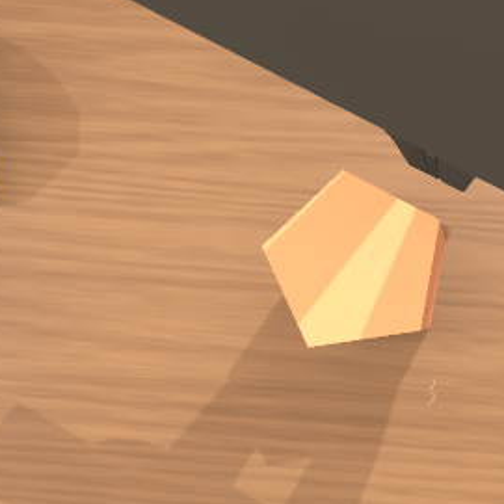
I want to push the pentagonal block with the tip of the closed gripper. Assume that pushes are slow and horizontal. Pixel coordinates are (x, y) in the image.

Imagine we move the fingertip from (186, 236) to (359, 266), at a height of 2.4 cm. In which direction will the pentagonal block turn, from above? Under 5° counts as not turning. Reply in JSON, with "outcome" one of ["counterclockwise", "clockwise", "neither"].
{"outcome": "neither"}
